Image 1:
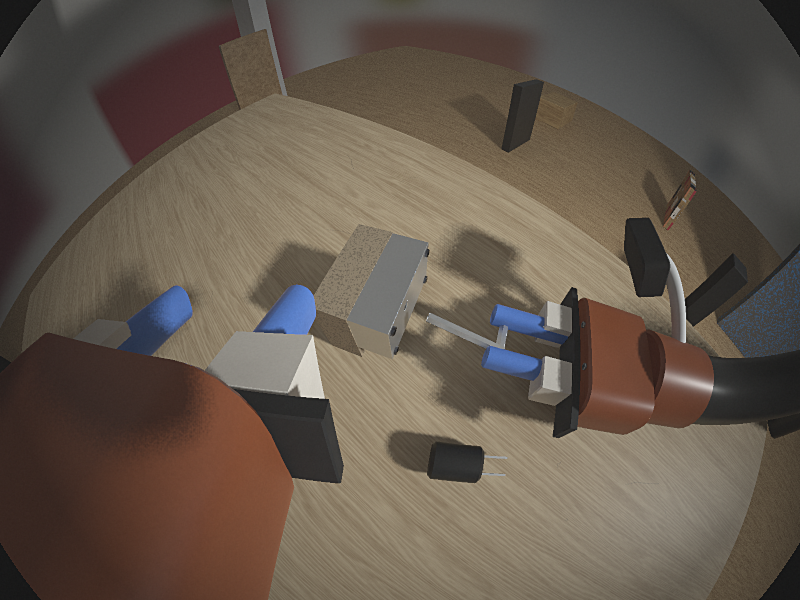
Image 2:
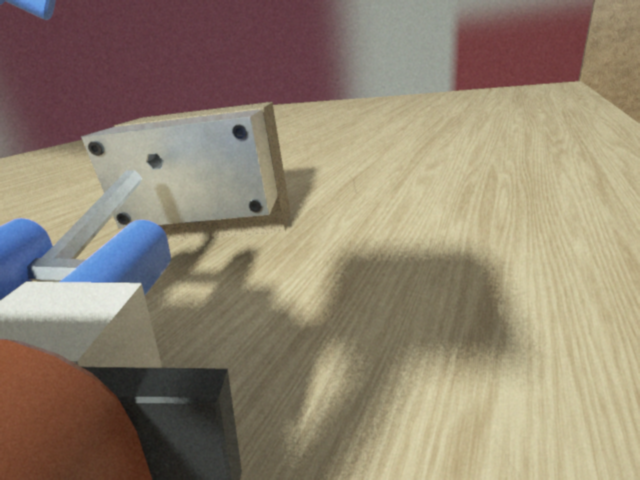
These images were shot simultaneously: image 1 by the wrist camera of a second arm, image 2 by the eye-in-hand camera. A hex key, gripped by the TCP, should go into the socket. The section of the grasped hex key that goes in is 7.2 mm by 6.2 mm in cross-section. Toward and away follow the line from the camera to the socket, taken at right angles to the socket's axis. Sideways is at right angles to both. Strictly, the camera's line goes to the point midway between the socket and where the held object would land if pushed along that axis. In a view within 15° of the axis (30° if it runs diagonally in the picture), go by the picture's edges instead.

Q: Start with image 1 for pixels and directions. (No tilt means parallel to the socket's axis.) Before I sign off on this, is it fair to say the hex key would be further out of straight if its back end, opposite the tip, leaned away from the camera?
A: Yes

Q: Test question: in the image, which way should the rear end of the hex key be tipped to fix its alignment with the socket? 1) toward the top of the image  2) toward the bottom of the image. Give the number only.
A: 1

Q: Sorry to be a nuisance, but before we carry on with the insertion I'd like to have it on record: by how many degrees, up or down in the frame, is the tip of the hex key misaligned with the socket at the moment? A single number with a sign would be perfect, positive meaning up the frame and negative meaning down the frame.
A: +7°

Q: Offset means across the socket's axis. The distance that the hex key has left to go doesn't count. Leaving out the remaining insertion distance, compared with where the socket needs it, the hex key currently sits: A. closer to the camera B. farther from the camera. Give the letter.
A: B

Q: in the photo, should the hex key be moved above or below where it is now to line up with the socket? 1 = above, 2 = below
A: 1

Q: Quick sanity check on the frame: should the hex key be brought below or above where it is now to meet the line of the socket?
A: Above
